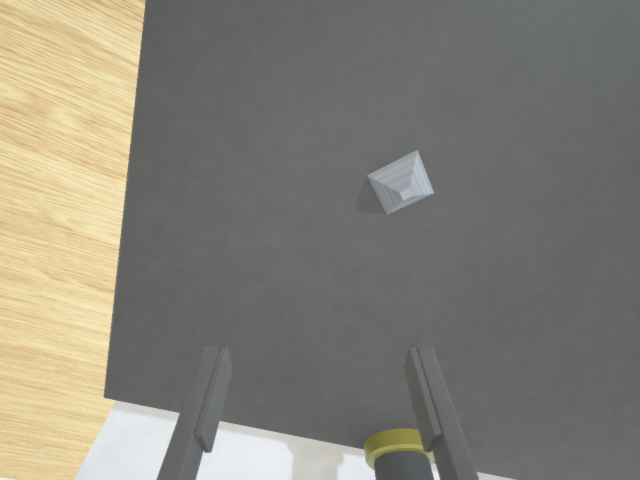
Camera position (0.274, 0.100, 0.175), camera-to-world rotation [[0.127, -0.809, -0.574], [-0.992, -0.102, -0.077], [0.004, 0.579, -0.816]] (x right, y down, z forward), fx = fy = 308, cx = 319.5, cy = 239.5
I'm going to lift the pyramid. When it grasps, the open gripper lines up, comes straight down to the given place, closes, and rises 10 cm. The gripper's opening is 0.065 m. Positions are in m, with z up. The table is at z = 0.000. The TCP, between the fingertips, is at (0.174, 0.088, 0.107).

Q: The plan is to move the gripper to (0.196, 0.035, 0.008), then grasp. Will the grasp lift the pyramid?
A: No.

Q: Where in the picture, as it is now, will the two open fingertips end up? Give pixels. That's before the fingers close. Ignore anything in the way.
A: (355, 195) and (462, 195)
